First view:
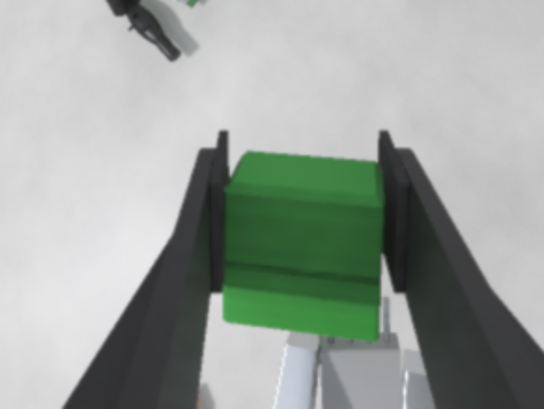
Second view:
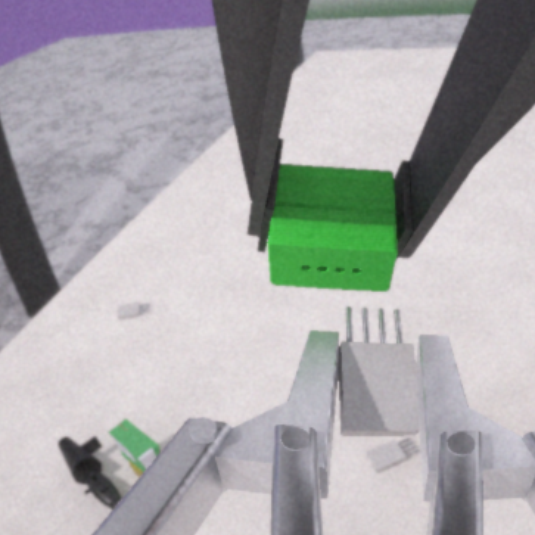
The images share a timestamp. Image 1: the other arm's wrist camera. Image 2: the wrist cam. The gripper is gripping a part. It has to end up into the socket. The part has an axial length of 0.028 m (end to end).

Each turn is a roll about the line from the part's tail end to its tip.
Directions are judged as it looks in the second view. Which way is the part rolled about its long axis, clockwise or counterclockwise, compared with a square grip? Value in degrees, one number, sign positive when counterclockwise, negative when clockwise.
-11
